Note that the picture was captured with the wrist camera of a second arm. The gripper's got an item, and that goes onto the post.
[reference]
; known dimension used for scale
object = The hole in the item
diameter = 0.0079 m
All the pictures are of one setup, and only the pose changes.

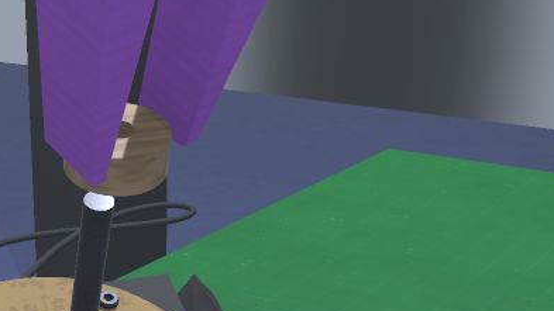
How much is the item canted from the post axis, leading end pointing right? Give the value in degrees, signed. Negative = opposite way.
+3.8
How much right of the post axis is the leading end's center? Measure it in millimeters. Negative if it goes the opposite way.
+2.7
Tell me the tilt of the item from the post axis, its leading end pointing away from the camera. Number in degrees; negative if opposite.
-4.2
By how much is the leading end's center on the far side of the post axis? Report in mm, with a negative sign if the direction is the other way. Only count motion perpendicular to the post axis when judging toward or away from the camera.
-2.1
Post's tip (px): (99, 200)
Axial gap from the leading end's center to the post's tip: 12.1 mm

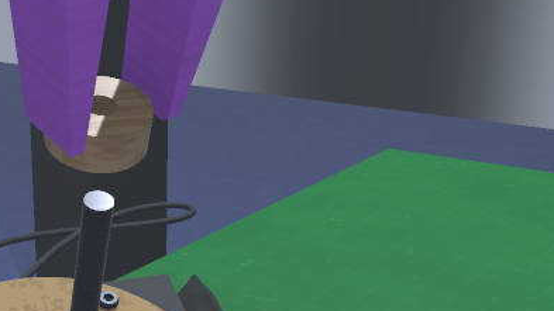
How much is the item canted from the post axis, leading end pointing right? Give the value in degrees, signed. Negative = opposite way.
0.0
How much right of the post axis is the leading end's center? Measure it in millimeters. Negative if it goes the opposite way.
-2.5
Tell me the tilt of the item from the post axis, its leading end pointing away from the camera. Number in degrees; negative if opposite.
0.0
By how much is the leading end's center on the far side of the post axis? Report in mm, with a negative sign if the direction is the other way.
+2.6
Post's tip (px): (99, 200)
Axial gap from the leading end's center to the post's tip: 15.1 mm

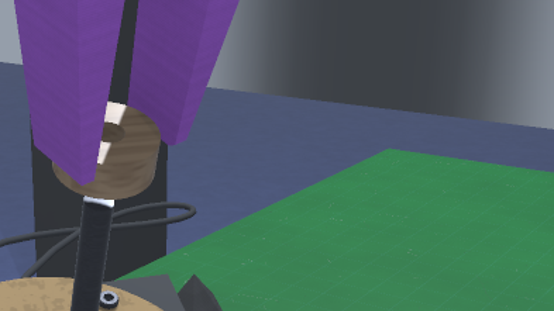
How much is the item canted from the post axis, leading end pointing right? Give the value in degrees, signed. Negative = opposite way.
0.0
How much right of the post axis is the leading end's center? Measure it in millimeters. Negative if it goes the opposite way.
0.0
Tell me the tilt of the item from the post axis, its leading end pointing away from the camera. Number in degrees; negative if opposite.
0.0
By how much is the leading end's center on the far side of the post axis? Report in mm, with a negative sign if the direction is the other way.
0.0
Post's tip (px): (99, 200)
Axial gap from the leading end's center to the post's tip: 10.0 mm

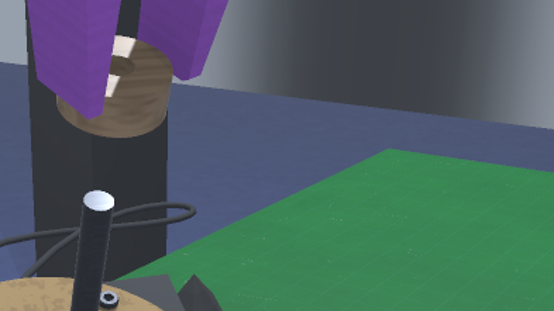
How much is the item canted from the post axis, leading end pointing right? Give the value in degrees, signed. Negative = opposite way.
0.0
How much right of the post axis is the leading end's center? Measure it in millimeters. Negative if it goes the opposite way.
-0.1
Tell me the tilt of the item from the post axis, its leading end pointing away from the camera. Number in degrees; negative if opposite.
0.0
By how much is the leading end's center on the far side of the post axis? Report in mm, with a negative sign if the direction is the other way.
-3.5
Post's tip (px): (99, 200)
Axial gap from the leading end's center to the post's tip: 29.6 mm

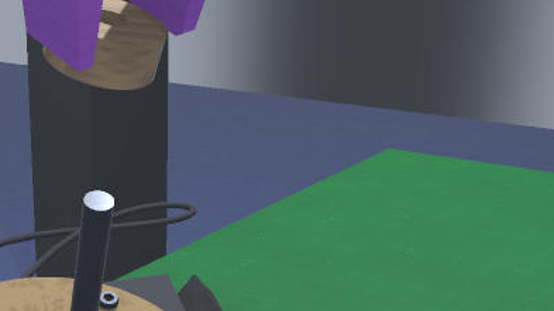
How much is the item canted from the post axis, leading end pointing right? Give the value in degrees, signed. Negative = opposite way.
-7.2
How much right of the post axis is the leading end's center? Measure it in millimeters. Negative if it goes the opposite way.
-3.9
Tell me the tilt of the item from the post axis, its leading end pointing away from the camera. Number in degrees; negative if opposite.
-8.9
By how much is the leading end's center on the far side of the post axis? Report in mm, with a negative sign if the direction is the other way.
-3.9
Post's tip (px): (99, 200)
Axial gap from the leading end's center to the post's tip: 39.8 mm

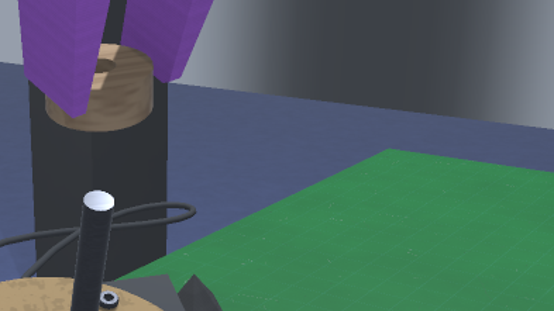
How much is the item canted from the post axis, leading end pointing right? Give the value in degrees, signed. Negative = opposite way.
+7.6
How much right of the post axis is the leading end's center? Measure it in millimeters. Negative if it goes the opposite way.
-2.7
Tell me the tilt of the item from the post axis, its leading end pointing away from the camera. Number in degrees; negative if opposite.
-7.7
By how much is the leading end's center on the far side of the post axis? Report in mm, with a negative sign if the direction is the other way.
+2.9
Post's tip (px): (99, 200)
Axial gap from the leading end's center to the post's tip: 24.3 mm

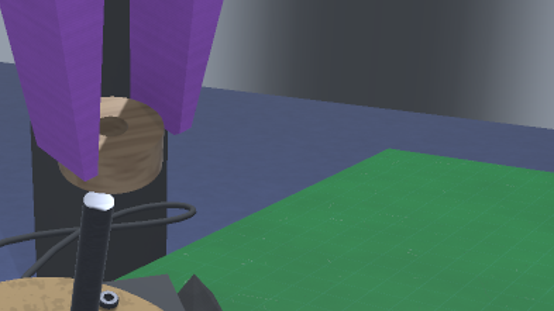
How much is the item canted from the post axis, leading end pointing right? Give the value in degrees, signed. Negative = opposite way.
+5.9
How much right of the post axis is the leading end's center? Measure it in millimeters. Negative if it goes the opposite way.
+1.4
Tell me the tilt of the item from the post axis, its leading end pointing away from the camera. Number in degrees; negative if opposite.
-0.1
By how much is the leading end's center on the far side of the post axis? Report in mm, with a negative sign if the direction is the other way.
0.0
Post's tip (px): (99, 200)
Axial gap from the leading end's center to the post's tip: 11.7 mm

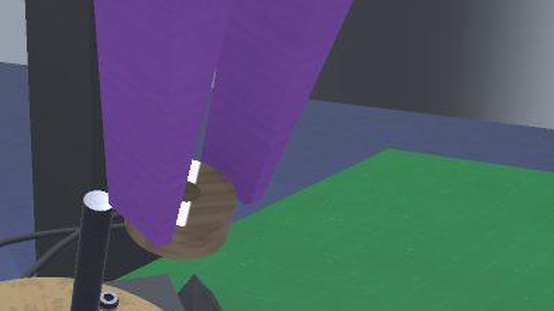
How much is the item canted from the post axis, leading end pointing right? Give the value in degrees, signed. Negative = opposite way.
0.0
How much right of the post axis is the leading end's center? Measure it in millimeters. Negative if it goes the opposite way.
+18.7
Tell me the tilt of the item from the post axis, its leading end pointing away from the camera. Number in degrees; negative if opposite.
0.0
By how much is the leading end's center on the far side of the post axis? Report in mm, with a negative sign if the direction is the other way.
-9.4
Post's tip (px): (99, 200)
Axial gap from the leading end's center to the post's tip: 4.3 mm
